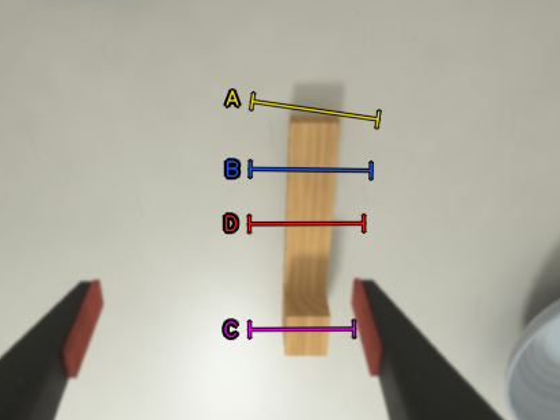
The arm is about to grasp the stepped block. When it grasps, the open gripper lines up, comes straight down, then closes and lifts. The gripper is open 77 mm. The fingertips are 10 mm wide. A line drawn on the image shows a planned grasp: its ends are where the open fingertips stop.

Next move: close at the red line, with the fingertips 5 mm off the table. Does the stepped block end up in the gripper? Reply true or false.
true
